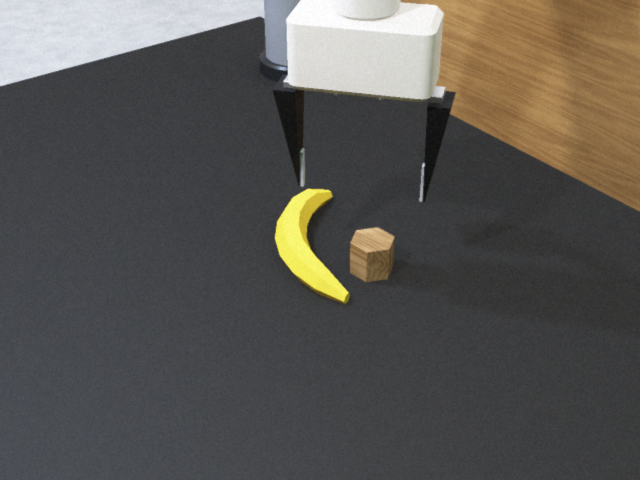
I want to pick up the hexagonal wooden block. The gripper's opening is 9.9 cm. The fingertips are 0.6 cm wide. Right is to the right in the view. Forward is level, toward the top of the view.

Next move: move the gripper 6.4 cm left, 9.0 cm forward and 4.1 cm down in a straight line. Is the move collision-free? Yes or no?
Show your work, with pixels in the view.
Path of the gripper's tip: (361, 192) to (288, 179)
Height above the table: 8.0 cm to 3.8 cm
Nothing is in the way.
Answer: Yes
